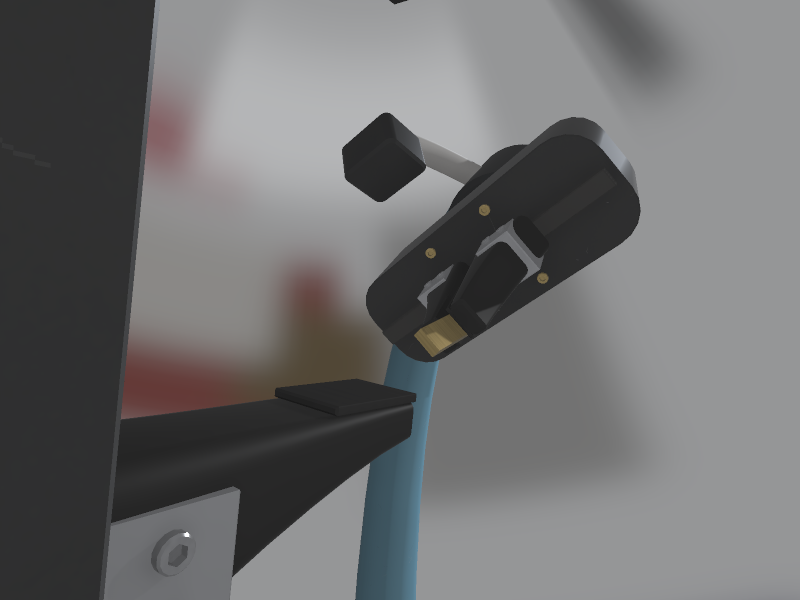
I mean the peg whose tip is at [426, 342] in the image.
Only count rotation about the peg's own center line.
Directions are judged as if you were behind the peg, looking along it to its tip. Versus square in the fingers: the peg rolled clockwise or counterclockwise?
Clockwise
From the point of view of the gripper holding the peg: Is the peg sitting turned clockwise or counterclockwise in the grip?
Clockwise
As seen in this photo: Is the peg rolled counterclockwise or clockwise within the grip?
Counterclockwise
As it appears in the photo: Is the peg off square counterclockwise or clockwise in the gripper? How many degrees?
Counterclockwise, 9 deg
